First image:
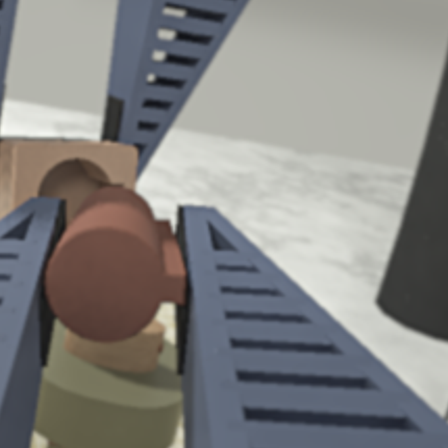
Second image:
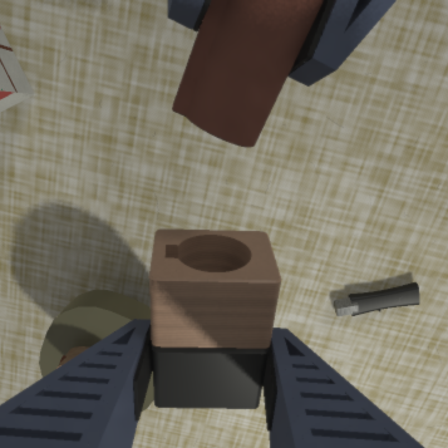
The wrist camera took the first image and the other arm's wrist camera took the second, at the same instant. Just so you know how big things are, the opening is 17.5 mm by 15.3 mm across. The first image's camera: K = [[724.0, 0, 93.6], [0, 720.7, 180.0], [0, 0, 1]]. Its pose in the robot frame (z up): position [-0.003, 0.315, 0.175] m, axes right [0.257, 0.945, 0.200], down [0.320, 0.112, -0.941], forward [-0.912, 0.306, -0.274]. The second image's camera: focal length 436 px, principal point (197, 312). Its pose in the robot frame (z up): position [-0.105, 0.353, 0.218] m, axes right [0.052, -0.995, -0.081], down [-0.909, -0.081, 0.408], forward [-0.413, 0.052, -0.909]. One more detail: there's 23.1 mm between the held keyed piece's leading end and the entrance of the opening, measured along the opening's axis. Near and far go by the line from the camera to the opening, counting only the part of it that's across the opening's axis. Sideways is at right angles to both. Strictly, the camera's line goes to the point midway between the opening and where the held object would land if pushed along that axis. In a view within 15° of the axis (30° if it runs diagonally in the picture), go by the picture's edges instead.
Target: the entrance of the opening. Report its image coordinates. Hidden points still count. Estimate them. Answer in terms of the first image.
(76, 197)
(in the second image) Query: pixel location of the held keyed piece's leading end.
(219, 129)
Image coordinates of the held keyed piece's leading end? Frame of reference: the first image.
(115, 226)
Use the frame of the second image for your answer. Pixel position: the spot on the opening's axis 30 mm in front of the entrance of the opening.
(224, 88)
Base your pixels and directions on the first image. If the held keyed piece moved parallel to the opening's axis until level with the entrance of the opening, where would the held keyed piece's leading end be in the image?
(76, 207)
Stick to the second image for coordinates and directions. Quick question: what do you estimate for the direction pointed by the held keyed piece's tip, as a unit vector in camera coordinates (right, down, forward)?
[-0.38, 0.75, 0.54]
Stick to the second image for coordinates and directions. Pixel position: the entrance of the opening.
(213, 252)
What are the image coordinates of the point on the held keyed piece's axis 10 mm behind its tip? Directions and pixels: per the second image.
(244, 69)
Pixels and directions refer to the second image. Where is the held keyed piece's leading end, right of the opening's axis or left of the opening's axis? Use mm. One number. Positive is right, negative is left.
-0.3
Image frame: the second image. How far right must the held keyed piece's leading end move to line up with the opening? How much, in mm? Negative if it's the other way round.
0.3
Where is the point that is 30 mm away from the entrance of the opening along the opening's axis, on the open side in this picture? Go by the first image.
(129, 221)
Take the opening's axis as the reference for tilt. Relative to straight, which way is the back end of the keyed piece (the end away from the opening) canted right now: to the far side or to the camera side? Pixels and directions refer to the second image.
Far side
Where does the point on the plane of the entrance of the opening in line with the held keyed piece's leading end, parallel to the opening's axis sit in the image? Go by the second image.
(212, 247)
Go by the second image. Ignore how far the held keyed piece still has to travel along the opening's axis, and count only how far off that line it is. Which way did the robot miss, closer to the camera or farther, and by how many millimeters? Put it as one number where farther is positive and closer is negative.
+2.0 mm
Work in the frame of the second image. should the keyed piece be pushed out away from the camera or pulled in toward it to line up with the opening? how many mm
pulled in toward the camera, 2.0 mm
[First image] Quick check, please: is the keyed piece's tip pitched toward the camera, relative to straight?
No
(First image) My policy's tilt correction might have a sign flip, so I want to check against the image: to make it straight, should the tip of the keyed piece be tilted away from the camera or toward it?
The tip should be tilted toward the camera.
